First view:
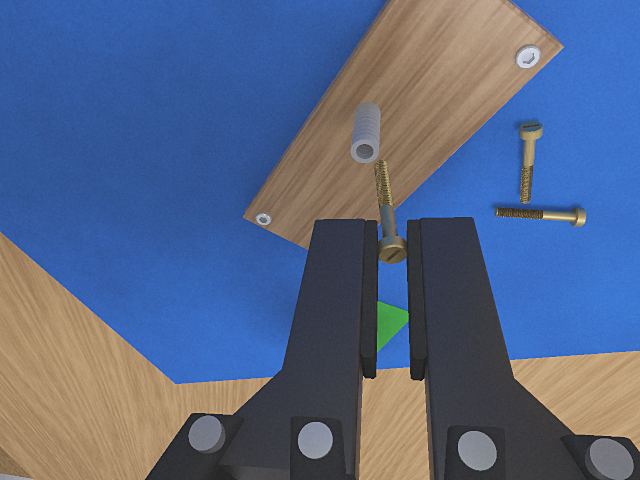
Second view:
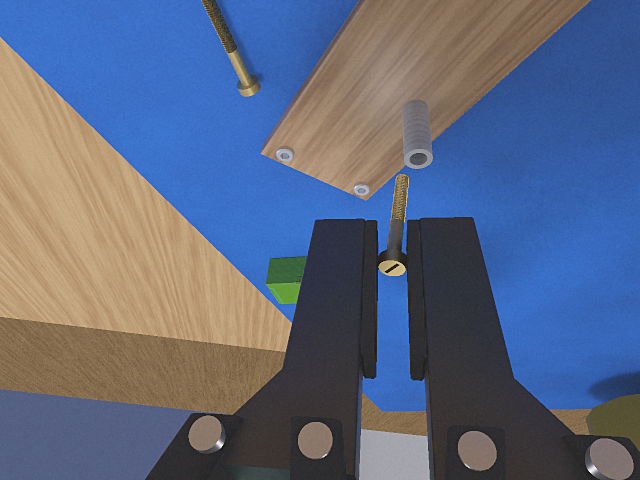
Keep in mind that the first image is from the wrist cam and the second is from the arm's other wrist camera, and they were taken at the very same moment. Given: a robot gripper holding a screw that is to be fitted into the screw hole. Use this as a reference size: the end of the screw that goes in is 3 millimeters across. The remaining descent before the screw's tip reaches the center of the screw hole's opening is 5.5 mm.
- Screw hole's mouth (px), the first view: (364, 151)
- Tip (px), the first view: (380, 164)
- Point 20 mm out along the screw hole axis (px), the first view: (360, 209)
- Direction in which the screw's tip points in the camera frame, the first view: [0.00, -0.77, 0.64]
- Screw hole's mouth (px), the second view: (418, 159)
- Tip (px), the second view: (402, 178)
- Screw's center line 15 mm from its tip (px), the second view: (396, 228)
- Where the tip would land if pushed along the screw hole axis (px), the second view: (401, 160)
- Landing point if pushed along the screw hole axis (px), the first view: (381, 150)

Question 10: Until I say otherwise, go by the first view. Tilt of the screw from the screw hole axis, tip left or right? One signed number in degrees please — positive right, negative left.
-7

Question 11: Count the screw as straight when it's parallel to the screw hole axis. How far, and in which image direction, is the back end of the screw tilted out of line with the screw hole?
7° to the right

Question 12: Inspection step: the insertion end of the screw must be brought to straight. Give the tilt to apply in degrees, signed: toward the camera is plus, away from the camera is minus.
-5°

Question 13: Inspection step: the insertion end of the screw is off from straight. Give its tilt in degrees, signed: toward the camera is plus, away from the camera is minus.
5°

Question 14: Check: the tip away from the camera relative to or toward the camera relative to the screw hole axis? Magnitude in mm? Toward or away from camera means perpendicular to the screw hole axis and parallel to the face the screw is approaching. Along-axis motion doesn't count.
0 mm

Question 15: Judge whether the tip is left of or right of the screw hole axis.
Right

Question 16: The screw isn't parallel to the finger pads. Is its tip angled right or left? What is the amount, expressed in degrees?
Left, 6°

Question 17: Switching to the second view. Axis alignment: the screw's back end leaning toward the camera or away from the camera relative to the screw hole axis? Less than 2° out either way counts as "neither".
Toward

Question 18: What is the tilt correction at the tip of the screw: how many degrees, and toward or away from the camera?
6° toward the camera
